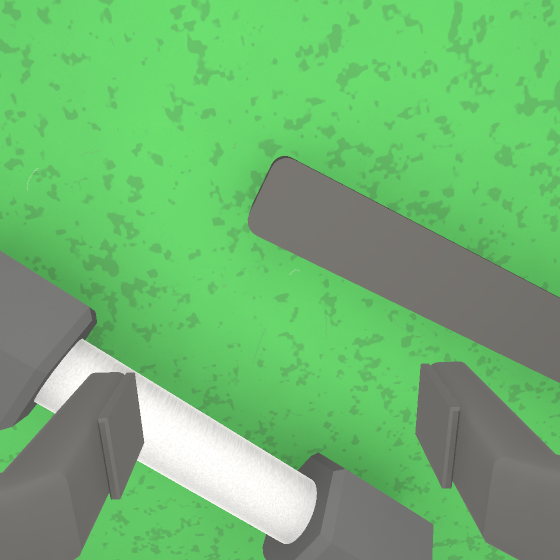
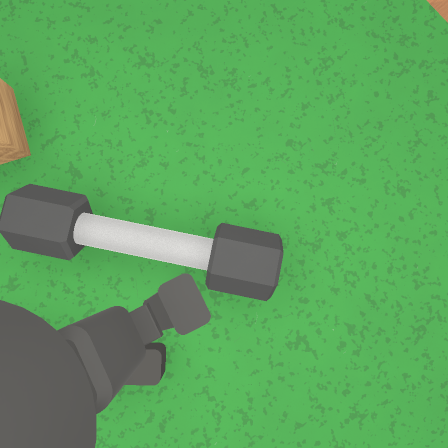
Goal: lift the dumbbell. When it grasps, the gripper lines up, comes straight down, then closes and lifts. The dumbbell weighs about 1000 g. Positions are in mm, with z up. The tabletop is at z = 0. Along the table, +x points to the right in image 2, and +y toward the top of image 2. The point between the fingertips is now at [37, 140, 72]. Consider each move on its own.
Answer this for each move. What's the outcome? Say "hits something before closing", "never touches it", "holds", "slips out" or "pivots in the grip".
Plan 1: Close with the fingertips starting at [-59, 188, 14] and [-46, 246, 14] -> pivots in the grip
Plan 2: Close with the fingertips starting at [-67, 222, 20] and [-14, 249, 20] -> slips out
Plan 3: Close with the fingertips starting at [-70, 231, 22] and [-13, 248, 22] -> slips out
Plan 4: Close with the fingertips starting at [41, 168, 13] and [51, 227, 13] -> holds
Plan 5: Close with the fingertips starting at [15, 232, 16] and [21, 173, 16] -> pivots in the grip
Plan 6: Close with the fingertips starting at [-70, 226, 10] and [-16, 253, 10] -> slips out
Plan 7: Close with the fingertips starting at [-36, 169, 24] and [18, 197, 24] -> hits something before closing
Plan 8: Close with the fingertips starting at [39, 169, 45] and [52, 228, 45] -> never touches it
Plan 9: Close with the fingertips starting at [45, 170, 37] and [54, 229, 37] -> never touches it
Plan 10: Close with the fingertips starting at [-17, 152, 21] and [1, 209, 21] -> hits something before closing
